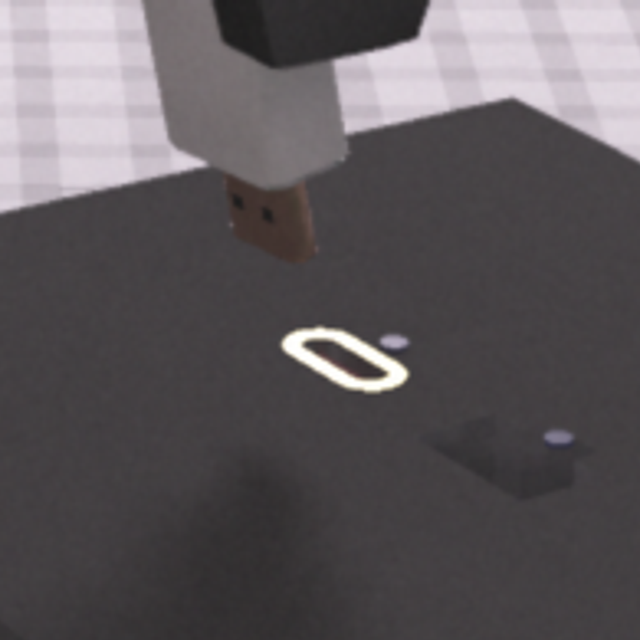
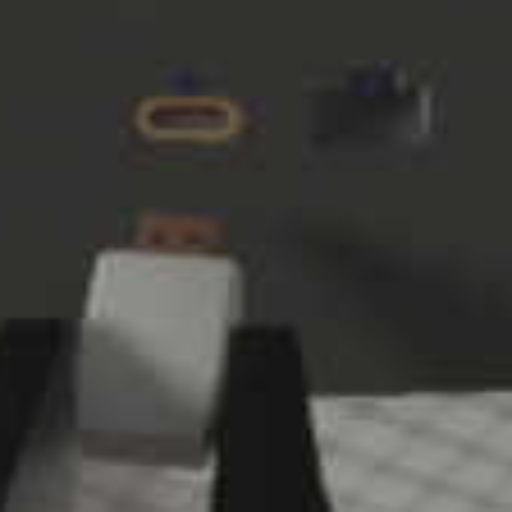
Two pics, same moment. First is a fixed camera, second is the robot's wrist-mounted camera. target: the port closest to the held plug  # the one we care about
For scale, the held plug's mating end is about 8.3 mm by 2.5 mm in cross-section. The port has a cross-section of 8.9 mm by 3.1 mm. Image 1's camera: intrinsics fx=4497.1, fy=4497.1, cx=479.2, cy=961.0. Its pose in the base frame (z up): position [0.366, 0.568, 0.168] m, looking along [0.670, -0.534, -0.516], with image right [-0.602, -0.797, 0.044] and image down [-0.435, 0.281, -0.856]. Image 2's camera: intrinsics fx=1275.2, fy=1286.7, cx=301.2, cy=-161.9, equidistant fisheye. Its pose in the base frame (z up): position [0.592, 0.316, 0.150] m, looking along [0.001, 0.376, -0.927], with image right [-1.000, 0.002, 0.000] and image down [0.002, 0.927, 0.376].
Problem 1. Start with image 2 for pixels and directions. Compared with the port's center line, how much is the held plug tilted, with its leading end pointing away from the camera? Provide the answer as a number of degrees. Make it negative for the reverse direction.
-11
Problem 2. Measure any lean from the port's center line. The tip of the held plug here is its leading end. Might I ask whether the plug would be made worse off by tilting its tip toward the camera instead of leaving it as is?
Yes
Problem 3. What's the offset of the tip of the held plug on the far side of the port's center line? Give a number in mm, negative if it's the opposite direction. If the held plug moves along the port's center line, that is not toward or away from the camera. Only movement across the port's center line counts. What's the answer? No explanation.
+6.0
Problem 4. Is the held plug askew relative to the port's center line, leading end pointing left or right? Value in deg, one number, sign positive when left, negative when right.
-3
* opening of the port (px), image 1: [344, 359]
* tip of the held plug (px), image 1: [275, 245]
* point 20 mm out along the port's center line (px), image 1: [352, 91]
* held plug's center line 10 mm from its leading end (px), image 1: [251, 112]
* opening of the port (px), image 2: [189, 118]
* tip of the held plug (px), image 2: [182, 222]
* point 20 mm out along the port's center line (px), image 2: [172, 241]
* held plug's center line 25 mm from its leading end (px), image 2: [144, 430]
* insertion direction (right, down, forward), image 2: [0.00, -0.38, 0.93]
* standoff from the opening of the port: 9.8 mm
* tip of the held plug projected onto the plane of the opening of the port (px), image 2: [189, 164]
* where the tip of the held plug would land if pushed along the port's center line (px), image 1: [272, 376]
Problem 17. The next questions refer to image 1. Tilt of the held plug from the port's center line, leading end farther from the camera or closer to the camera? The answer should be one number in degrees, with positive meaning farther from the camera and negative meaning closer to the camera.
+3
